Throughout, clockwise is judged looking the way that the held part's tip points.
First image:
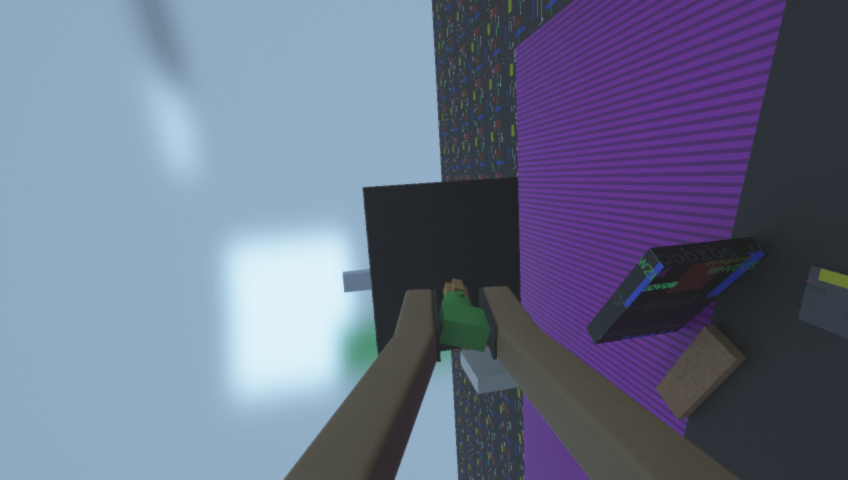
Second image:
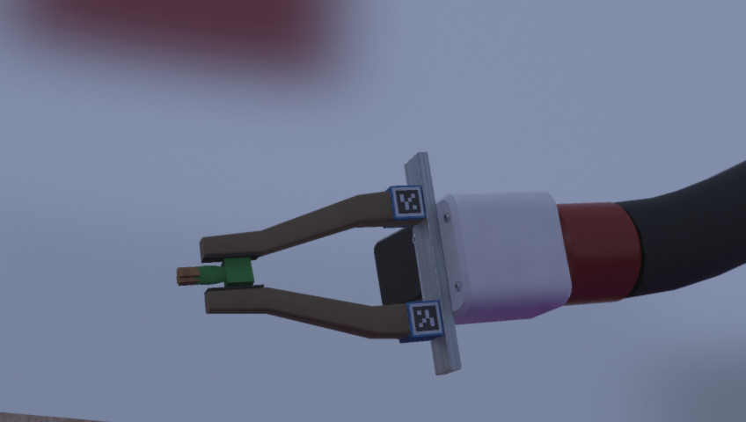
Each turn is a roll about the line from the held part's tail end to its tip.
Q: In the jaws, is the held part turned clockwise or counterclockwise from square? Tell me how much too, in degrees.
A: clockwise, 15 degrees
